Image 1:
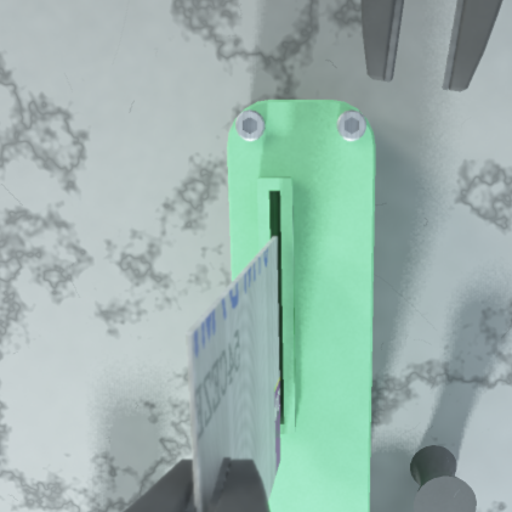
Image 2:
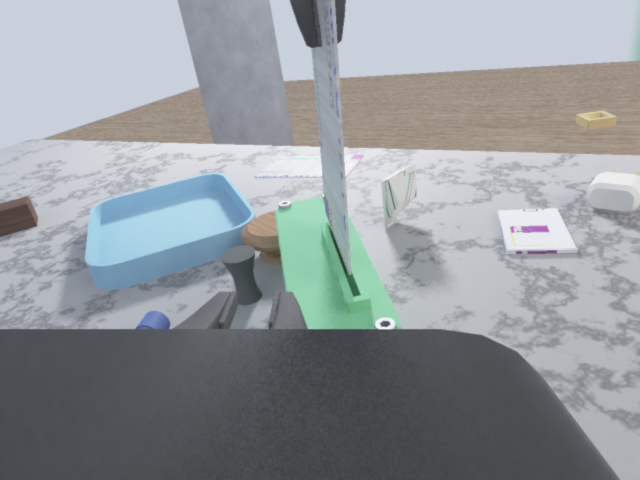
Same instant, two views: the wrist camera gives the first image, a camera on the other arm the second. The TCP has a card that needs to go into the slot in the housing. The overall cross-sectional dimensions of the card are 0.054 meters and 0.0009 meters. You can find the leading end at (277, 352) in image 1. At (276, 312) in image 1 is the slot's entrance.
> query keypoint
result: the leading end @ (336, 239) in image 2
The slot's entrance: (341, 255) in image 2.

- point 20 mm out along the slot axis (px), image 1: (271, 334)
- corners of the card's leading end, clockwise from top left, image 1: (273, 242), (277, 242), (280, 453), (277, 453)
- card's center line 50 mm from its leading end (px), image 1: (242, 431)
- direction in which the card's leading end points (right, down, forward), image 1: [0.06, -0.30, 0.95]
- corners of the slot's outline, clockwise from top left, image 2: (326, 225), (332, 224), (361, 295), (353, 296)
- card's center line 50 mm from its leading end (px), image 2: (326, 108)
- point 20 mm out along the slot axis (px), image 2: (334, 206)
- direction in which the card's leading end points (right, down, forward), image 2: [0.08, 0.89, 0.45]
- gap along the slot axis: 2.0 mm
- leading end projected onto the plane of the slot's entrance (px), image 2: (337, 244)
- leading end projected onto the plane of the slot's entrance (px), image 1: (277, 350)
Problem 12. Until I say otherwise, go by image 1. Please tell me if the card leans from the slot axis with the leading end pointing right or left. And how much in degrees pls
right, 4 degrees
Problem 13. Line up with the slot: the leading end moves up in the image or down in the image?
up
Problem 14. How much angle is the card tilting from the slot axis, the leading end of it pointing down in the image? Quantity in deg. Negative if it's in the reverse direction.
0
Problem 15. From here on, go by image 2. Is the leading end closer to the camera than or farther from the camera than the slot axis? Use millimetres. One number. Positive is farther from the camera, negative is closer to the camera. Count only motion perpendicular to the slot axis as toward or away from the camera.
+9.1
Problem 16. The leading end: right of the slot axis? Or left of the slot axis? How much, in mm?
left, 1.0 mm
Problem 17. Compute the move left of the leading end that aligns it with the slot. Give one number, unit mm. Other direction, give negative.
-1.0
